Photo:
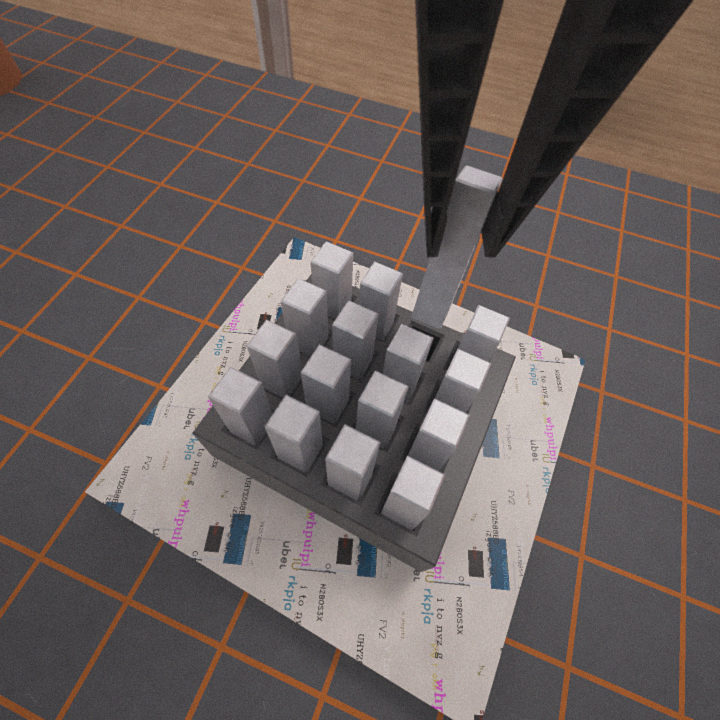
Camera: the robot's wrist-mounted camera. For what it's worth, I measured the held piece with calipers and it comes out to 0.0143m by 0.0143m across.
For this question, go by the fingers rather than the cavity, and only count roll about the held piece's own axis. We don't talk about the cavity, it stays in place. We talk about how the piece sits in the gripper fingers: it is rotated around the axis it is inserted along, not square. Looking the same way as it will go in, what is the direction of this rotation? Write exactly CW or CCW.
CW
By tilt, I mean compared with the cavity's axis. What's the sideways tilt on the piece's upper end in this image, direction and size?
Right, 2°
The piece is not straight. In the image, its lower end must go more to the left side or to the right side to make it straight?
right
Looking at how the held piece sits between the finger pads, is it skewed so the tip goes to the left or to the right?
Left
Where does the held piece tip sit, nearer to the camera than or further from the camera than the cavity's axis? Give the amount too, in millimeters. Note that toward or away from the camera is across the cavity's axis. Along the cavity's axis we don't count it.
Further, 2 mm
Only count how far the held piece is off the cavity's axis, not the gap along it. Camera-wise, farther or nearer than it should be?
Farther
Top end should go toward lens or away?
toward
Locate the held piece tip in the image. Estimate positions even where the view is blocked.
(429, 315)
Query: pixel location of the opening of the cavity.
(420, 341)
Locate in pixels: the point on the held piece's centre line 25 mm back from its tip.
(445, 271)
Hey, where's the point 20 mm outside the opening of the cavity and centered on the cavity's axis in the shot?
(428, 318)
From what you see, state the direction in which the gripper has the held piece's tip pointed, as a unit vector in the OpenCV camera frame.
[-0.15, 0.66, 0.74]
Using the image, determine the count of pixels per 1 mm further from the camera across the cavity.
1.7
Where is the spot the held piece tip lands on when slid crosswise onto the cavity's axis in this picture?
(427, 319)
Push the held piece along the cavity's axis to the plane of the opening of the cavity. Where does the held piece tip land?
(422, 338)
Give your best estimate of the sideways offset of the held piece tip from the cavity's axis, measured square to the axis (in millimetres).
2 mm
